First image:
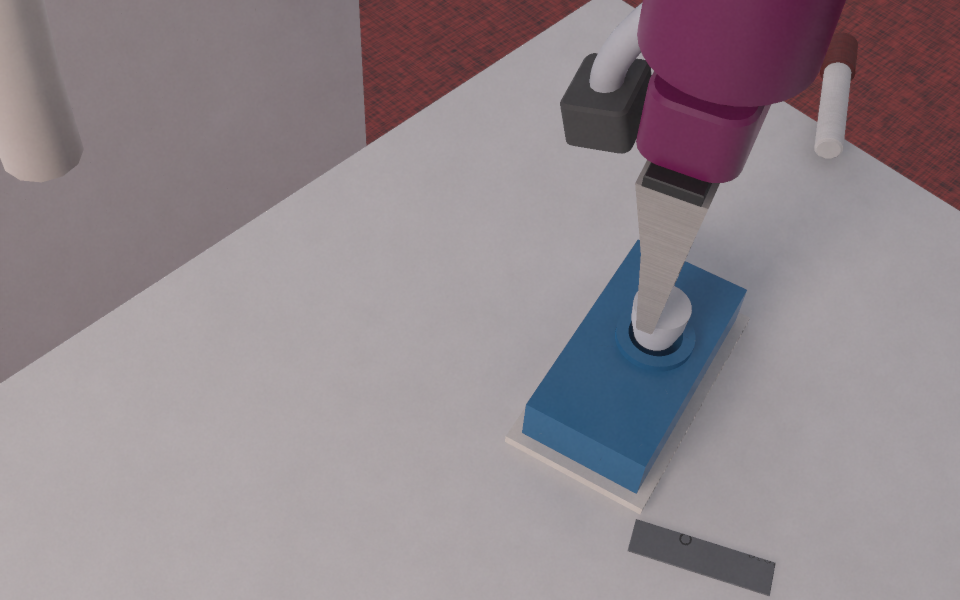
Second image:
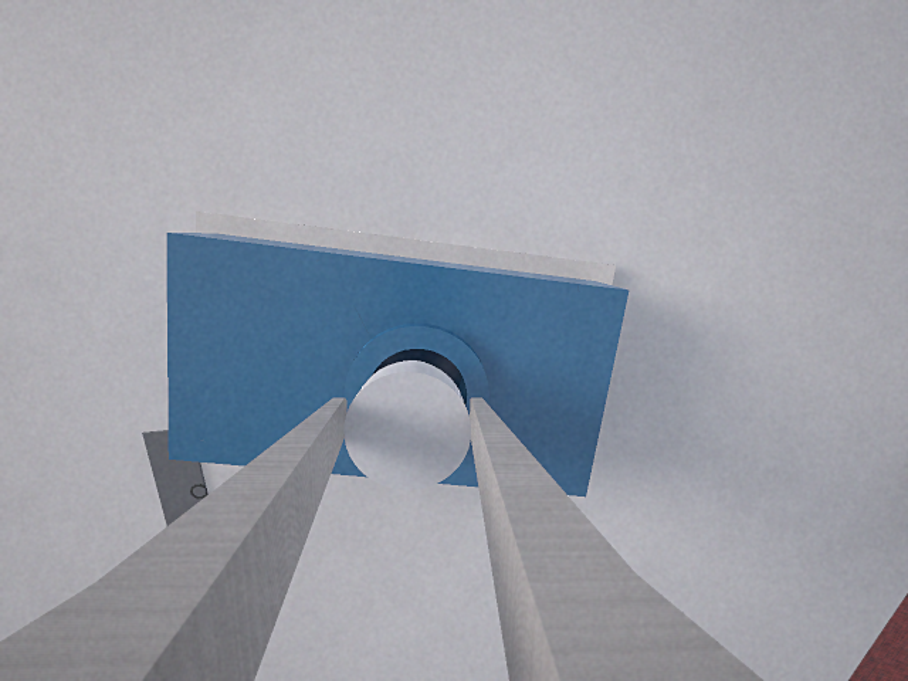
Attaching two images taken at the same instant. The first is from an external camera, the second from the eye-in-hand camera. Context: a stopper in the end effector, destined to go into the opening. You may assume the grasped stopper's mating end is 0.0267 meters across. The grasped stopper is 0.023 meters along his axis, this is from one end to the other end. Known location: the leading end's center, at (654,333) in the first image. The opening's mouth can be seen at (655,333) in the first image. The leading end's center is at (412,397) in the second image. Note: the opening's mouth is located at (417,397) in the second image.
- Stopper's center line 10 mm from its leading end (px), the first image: (657,321)
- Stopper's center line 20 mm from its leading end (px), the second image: (408,427)
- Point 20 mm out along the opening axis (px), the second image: (414,426)
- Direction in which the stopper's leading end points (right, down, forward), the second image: [-0.05, -0.22, 0.97]
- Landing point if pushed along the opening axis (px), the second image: (412,395)
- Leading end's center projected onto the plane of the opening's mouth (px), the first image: (654,335)
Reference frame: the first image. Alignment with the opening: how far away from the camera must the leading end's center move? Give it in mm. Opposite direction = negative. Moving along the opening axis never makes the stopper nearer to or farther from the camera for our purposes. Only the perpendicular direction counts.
+1.2
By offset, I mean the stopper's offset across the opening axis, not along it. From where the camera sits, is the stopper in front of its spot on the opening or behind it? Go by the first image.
in front
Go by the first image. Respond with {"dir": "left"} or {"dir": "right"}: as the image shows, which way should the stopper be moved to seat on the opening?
{"dir": "right"}
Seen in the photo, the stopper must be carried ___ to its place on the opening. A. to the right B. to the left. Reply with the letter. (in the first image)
A
